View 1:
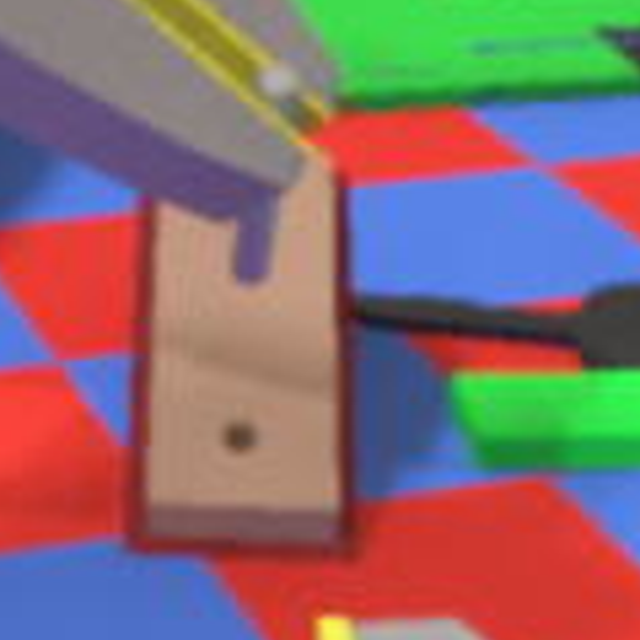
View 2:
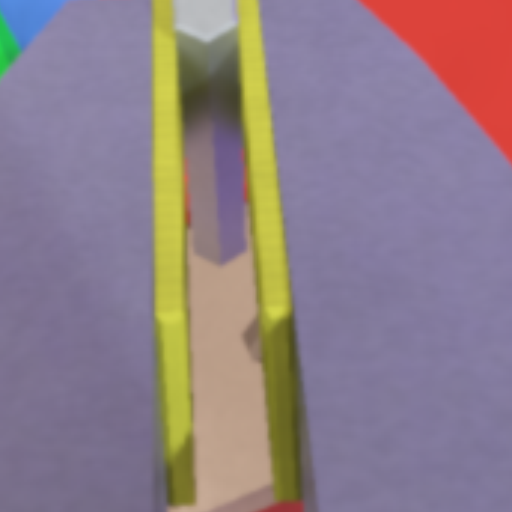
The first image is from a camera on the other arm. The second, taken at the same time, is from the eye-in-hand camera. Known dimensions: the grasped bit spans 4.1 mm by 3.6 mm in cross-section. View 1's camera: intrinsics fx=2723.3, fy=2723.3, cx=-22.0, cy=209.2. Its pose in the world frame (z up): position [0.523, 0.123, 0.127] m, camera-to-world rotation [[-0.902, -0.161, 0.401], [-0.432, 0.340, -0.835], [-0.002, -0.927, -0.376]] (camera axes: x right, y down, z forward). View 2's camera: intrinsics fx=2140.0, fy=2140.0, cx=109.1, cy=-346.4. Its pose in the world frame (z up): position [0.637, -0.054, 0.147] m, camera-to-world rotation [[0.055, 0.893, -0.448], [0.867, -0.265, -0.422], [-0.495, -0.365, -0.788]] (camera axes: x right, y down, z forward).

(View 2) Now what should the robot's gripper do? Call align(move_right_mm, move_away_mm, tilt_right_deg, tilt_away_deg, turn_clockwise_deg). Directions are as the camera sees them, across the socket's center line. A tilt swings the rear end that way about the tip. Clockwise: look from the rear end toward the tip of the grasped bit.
align(2.4, 0.5, -3, -4, -19)
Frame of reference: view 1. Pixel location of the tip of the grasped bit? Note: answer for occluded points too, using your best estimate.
(248, 273)
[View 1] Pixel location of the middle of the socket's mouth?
(239, 436)
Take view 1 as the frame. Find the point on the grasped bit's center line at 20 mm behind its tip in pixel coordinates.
(268, 148)
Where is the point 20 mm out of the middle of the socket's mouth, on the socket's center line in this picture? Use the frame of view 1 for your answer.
(246, 317)
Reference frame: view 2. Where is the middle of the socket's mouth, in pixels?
(269, 338)
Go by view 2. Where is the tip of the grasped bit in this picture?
(219, 239)
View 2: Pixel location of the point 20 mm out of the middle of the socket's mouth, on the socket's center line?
(255, 247)
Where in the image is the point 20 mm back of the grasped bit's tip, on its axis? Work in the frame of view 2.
(210, 96)
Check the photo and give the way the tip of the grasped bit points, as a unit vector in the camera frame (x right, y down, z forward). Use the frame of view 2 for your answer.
[0.07, 0.64, 0.77]
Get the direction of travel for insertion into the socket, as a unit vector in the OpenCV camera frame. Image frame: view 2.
[0.11, 0.57, 0.81]
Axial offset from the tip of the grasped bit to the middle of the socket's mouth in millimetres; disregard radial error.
24.1 mm
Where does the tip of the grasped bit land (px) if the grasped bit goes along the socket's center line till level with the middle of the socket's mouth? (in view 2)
(240, 350)
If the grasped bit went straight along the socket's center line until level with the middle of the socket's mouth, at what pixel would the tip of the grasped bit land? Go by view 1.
(240, 419)
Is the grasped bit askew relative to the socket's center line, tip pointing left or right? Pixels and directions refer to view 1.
left
